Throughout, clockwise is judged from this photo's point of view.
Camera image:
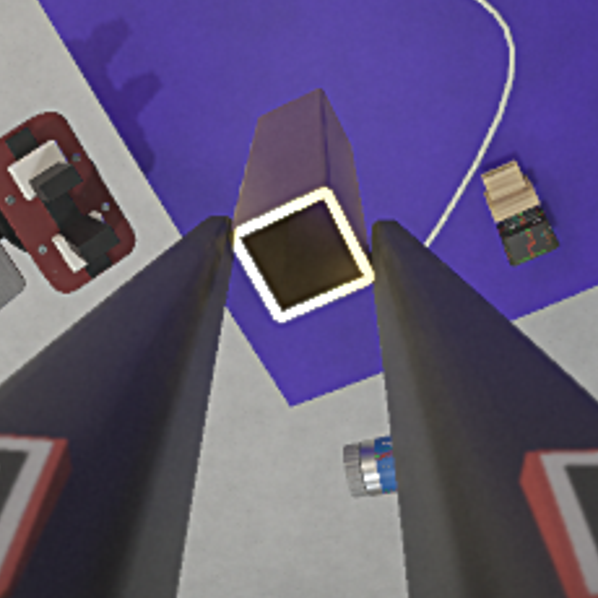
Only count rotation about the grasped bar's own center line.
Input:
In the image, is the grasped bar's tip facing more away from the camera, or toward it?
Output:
Away
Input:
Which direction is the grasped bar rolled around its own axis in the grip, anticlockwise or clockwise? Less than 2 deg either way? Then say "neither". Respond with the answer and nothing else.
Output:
Anticlockwise
